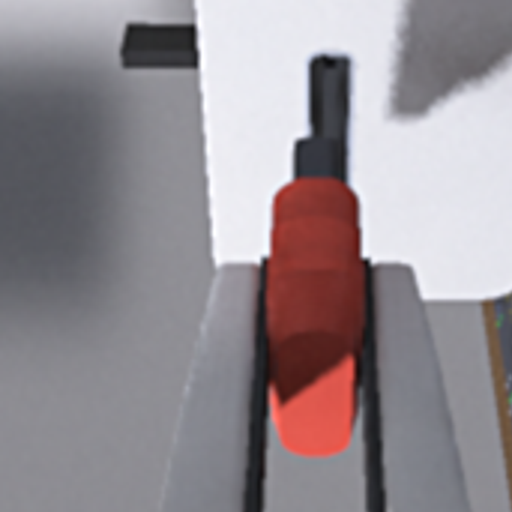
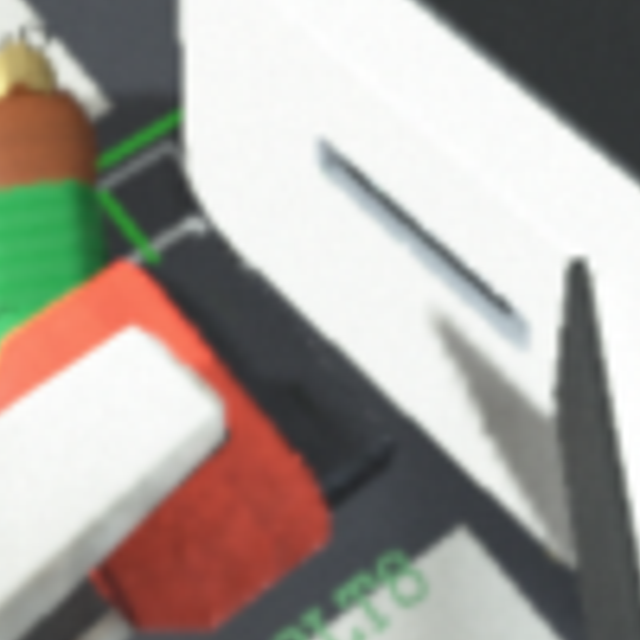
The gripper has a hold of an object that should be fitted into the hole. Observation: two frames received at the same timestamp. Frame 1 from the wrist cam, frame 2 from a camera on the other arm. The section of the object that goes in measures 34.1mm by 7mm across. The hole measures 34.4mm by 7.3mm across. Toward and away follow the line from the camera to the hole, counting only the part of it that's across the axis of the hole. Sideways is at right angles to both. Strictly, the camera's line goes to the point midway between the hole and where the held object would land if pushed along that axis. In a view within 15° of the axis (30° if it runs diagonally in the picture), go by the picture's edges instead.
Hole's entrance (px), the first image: (329, 133)
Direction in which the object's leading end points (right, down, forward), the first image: [0.01, -0.61, 0.79]
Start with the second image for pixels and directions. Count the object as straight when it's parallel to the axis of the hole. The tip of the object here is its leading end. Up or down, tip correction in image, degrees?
Up 5°
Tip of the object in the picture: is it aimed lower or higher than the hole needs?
lower
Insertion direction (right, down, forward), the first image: [0.02, -0.54, 0.84]
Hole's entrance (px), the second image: (418, 240)
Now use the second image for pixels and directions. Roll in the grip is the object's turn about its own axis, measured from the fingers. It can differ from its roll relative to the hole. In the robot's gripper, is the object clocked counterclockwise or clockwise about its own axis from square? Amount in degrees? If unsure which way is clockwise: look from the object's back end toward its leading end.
0°
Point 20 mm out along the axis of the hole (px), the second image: (296, 342)
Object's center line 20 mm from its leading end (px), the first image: (315, 318)
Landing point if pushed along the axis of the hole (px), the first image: (316, 129)
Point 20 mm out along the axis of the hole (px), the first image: (330, 212)
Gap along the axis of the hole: 21.0 mm
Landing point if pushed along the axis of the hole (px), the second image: (425, 234)
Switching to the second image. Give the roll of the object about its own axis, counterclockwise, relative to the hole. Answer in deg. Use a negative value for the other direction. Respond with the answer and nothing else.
0
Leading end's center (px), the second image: (295, 343)
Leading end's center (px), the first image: (315, 212)
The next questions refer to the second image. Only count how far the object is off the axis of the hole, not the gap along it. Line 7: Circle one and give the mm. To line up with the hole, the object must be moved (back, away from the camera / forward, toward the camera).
Back, away from the camera, 2.5 mm
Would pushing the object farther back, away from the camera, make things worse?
No
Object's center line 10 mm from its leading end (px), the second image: (225, 393)
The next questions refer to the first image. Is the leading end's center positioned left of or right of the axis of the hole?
Left
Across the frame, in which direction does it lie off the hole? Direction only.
left
